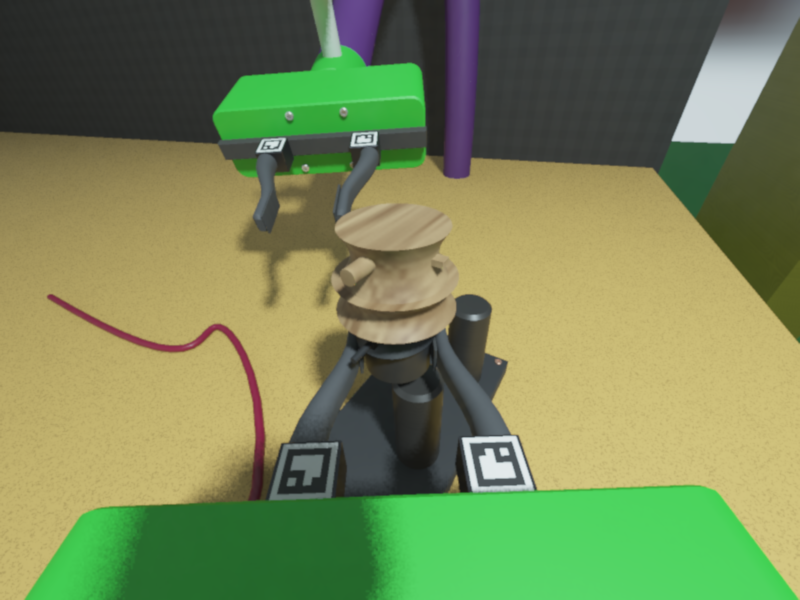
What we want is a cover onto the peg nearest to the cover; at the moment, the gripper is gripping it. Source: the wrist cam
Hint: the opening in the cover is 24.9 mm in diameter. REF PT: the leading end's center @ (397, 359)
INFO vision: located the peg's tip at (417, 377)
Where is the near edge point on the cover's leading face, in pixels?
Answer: (397, 384)

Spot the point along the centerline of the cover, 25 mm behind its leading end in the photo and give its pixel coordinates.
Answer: (396, 312)

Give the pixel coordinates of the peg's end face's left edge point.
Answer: (395, 377)

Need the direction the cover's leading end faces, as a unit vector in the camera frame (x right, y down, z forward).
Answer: [0.02, 0.82, 0.58]

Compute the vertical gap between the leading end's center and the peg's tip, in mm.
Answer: 8.5 mm

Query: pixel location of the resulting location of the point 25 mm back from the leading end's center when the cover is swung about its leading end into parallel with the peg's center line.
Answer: (395, 313)

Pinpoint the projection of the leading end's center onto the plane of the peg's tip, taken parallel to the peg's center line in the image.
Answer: (398, 372)

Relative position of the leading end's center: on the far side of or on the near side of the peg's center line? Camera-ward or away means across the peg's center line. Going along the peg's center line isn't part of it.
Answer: Far side

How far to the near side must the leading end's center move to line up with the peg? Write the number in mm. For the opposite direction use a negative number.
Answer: 3.0

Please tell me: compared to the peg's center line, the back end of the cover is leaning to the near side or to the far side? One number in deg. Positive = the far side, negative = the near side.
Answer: 2

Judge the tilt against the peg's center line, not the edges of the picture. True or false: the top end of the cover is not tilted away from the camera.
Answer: False

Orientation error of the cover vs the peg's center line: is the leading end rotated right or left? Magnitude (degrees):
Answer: Left, 1°
